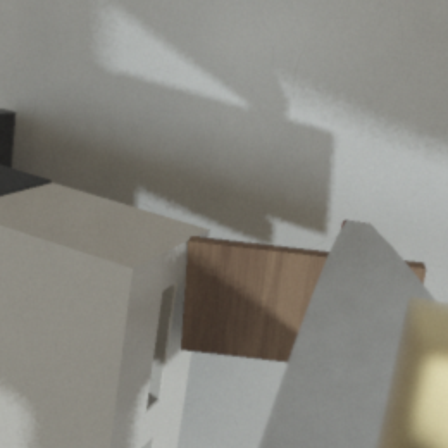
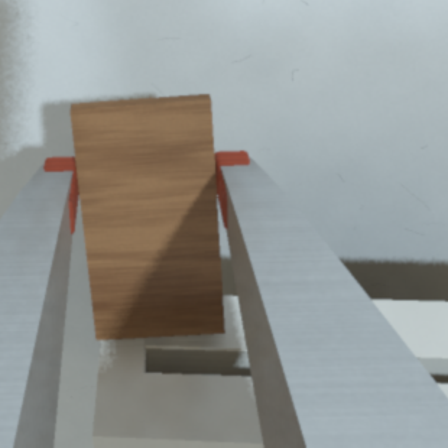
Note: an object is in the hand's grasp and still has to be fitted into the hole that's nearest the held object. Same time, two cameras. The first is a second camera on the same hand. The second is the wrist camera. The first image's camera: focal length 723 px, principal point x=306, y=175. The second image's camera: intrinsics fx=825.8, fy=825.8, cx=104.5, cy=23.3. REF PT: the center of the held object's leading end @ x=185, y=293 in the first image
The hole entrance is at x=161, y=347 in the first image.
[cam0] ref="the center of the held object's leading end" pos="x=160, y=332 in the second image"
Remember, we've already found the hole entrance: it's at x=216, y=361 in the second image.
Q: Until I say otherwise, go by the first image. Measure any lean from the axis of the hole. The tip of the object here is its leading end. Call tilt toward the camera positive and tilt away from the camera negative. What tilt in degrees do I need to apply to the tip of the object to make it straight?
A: -15°
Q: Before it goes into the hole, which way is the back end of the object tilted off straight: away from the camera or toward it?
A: The back end is tilted 15° away from the camera.
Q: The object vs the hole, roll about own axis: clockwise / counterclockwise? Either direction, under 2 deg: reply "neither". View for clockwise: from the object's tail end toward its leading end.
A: Counterclockwise
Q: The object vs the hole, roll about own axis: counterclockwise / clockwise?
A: Counterclockwise
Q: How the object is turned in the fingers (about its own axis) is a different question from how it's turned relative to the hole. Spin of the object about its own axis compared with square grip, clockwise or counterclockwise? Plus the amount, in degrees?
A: 0 deg
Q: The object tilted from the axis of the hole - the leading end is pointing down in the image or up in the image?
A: Down
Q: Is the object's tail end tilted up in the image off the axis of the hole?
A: Yes
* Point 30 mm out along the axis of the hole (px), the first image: x=279, y=389
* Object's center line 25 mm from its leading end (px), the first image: x=290, y=305
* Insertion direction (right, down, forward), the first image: [-0.92, -0.24, 0.30]
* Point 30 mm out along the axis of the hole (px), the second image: x=219, y=273
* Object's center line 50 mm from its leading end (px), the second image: x=142, y=123
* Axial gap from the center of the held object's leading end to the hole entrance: 1.2 mm
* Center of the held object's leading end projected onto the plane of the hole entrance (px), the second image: x=160, y=335
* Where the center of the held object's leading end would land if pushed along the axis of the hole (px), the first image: x=180, y=292
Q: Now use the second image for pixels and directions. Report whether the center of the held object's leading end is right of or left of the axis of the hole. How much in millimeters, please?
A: Left, 12.1 mm
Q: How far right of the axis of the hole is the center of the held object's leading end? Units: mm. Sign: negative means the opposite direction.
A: -12.1
